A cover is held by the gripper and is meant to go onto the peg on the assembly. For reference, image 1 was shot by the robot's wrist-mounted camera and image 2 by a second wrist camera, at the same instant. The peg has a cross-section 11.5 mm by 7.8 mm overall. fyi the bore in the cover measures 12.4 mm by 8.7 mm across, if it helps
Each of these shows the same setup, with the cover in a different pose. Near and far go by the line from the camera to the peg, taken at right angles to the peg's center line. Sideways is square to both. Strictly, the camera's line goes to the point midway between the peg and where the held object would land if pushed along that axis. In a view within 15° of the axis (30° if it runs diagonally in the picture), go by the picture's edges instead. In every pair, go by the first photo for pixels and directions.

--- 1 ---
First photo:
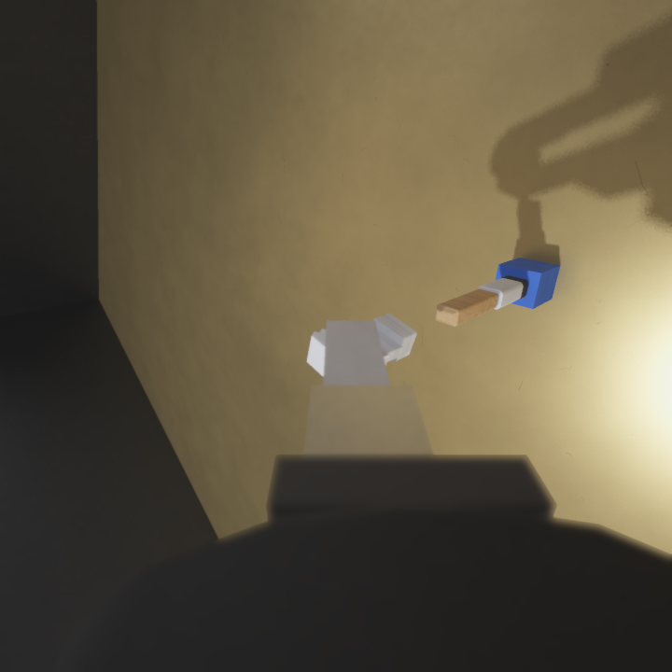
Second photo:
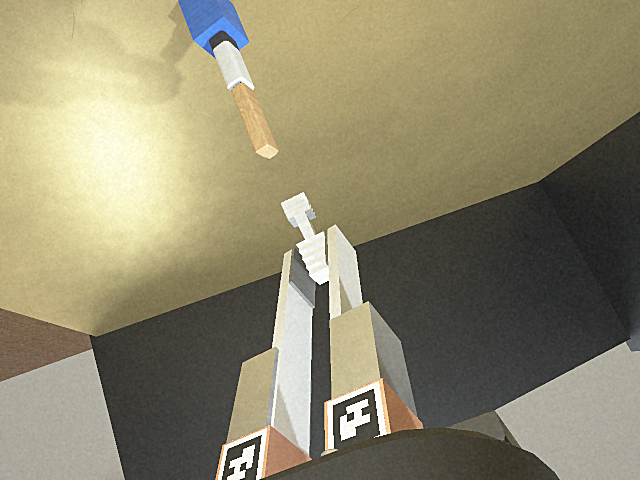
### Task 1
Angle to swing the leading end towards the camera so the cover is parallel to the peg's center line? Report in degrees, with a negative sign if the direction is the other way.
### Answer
-1
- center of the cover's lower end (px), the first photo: [399, 333]
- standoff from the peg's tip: 27 mm

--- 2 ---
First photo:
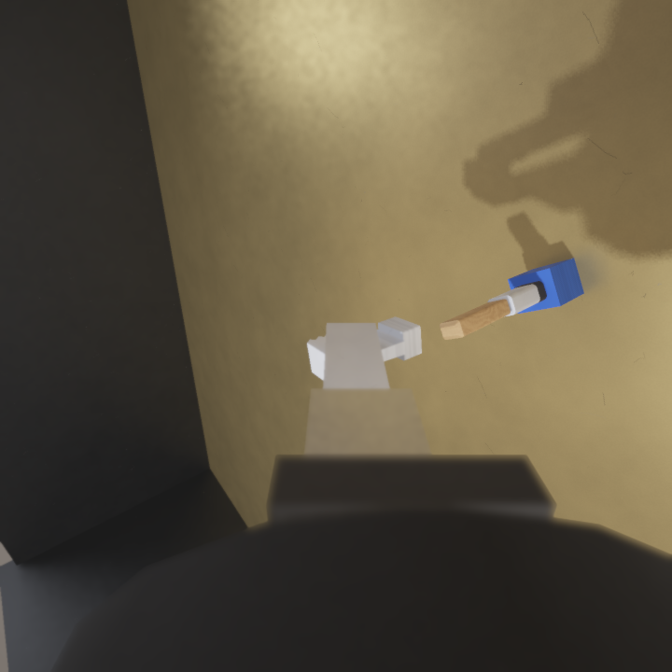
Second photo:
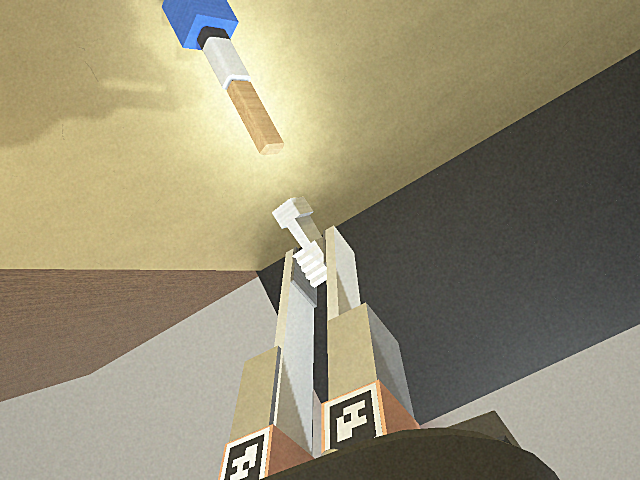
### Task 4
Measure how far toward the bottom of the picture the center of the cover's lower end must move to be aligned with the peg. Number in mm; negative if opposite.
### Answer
6
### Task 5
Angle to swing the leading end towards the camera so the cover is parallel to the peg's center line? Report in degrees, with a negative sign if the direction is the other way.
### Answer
-7
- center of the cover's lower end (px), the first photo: [408, 334]
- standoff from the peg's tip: 25 mm

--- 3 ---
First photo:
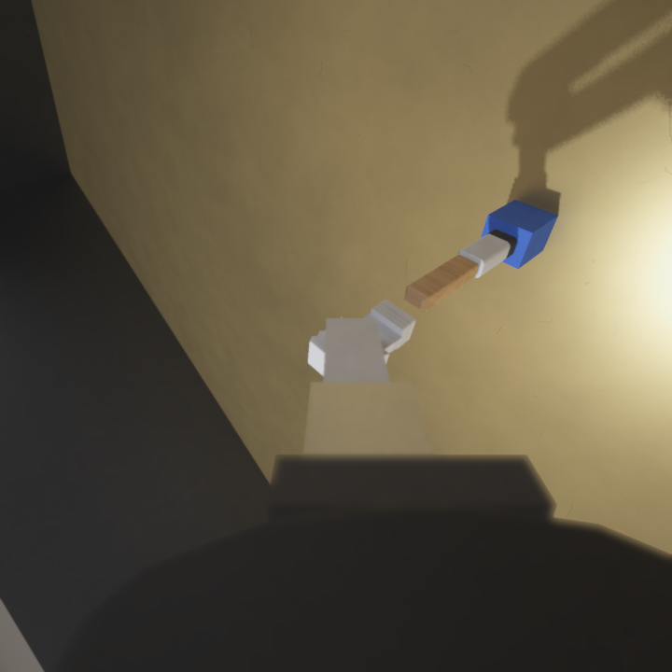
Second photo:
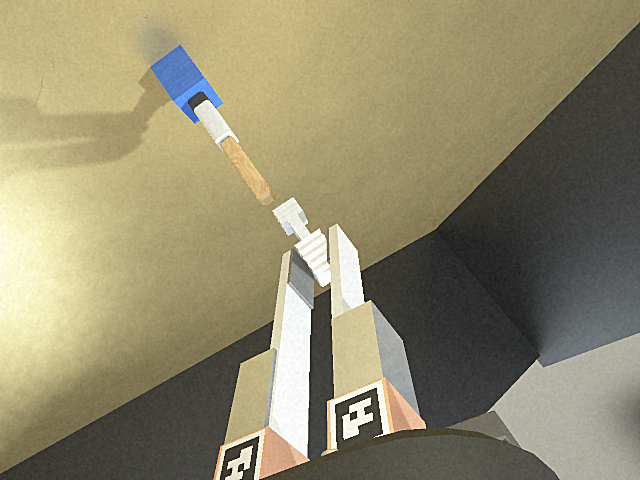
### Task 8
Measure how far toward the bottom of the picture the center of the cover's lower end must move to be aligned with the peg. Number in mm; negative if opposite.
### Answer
-3
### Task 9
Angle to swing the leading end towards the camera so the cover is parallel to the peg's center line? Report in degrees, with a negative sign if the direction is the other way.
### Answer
2
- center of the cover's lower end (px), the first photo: [397, 319]
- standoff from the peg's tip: 10 mm

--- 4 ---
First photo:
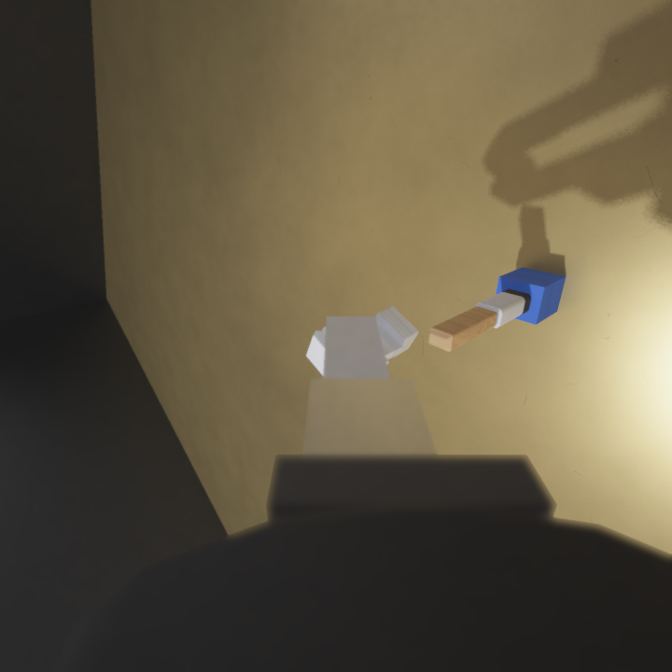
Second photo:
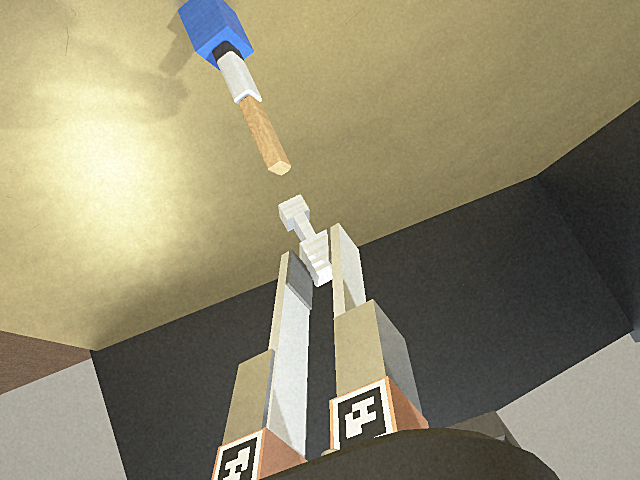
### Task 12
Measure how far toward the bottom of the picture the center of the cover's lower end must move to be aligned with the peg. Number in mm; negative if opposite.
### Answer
11
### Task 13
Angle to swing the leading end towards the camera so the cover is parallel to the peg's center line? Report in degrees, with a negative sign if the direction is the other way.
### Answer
-3
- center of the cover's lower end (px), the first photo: [400, 327]
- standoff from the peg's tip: 13 mm

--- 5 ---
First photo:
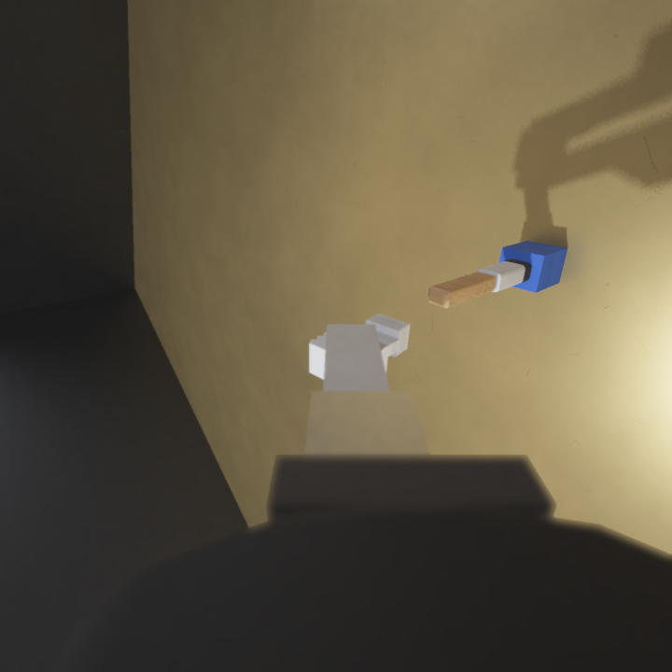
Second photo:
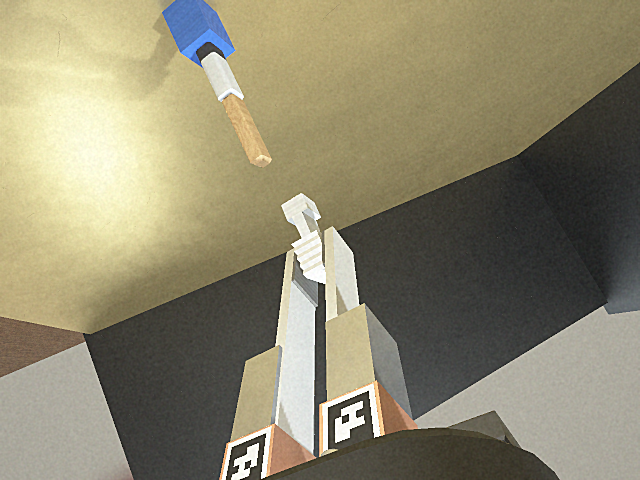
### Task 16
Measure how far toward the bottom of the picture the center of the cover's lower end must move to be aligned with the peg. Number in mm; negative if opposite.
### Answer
-7
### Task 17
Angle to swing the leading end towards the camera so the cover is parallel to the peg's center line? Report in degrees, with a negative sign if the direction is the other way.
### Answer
9
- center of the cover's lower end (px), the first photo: [392, 330]
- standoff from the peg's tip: 28 mm
